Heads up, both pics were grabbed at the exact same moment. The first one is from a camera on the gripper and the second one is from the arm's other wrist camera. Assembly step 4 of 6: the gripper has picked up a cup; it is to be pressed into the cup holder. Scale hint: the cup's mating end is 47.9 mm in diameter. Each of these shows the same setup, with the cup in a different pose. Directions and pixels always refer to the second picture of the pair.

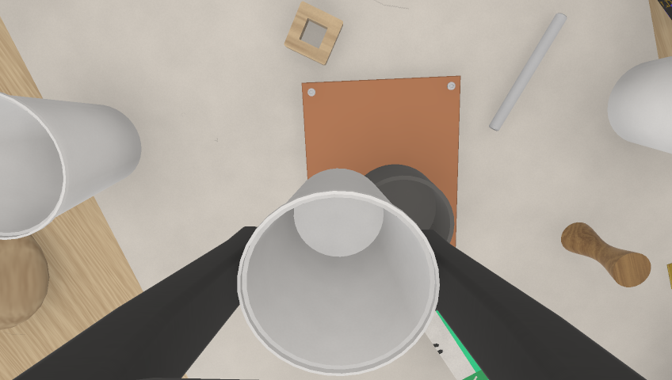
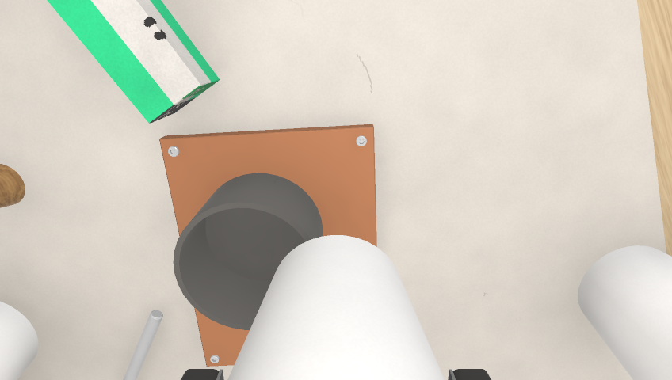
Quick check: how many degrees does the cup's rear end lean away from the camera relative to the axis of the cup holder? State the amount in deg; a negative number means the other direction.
-0.1
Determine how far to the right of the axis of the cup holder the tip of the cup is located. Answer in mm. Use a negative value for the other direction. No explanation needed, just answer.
34.3
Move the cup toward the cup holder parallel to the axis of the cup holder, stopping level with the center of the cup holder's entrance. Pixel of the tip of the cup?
(336, 287)
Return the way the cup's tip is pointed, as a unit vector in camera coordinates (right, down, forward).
[0.00, -0.34, 0.94]

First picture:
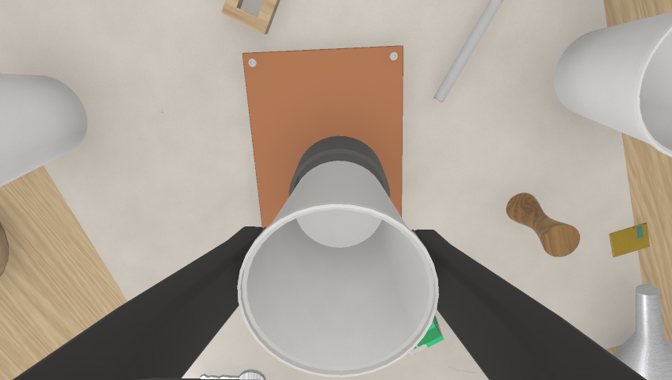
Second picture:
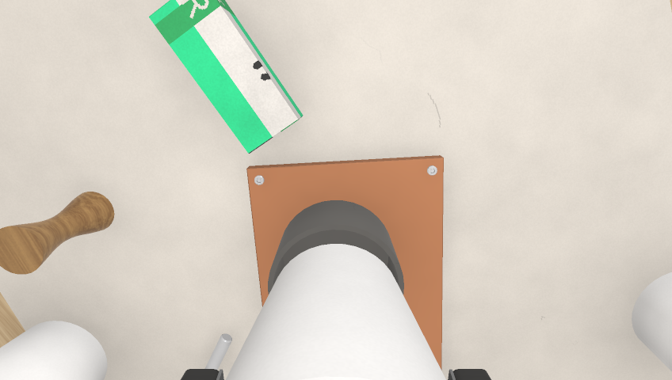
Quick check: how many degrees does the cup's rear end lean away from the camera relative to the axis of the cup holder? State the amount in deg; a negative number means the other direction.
0.0
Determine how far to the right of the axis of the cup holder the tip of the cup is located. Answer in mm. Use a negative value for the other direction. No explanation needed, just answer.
0.0
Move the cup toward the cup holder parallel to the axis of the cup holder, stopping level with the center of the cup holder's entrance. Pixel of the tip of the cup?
(336, 288)
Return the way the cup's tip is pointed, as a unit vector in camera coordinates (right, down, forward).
[0.00, -0.25, 0.97]

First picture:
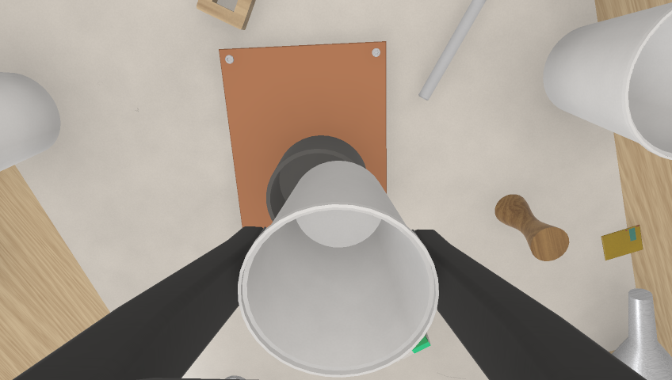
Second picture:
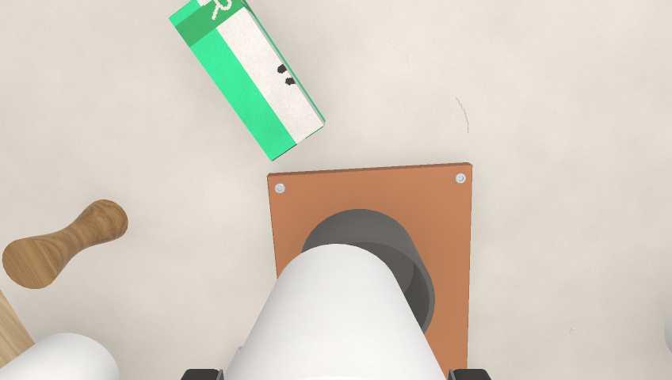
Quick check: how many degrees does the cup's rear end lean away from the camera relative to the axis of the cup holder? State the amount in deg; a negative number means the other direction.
-0.1
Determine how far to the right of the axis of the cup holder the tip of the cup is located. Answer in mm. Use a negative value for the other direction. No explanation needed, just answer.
-10.0
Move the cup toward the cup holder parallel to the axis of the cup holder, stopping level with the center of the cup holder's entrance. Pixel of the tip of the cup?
(336, 299)
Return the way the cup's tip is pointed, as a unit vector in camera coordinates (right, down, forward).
[0.01, -0.25, 0.97]
